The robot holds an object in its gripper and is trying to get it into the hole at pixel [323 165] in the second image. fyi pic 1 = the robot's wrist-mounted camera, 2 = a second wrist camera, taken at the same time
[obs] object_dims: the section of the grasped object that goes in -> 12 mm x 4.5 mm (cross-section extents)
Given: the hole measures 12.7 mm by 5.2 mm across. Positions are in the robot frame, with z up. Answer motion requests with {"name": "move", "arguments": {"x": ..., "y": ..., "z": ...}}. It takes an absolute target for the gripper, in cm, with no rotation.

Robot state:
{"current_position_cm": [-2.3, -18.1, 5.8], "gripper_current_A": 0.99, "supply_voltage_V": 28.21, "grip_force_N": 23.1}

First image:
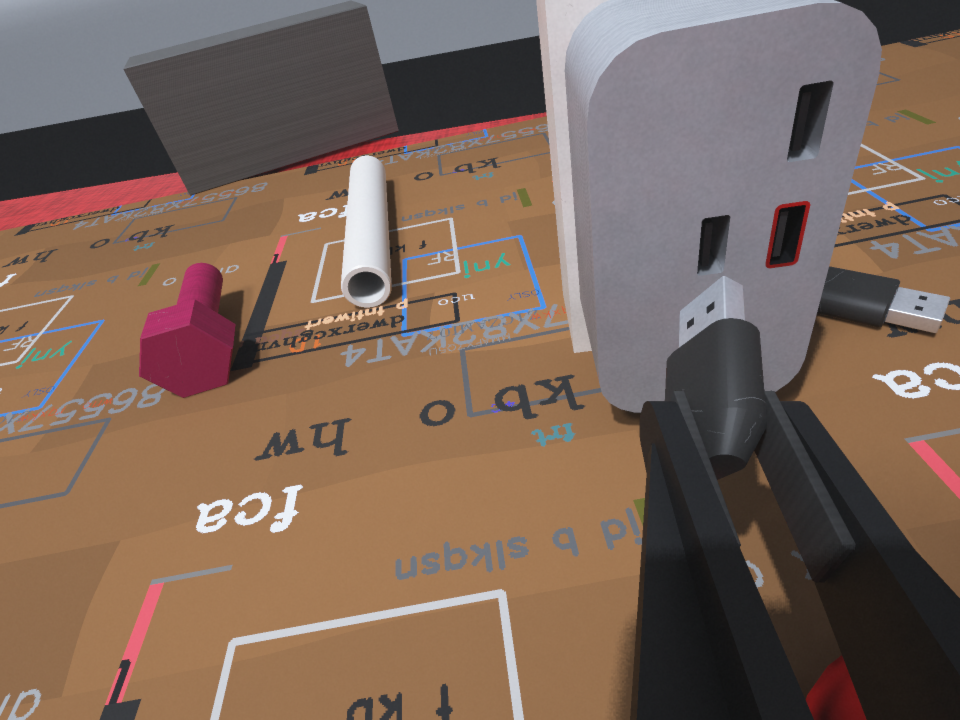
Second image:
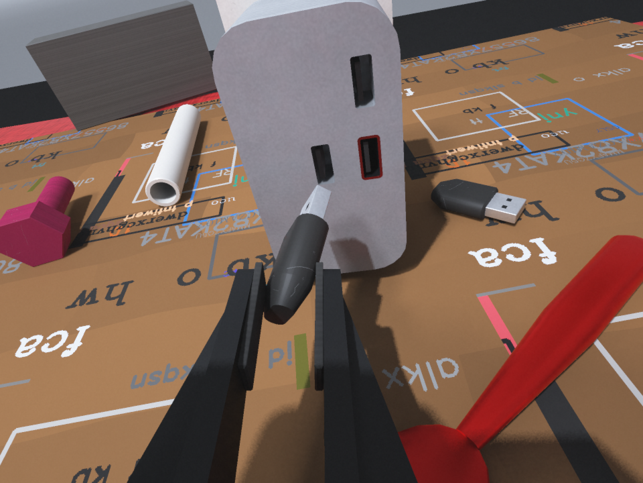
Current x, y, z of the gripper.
[-2.3, -18.1, 5.8]
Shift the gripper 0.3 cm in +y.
{"name": "move", "arguments": {"x": -2.3, "y": -17.8, "z": 5.8}}
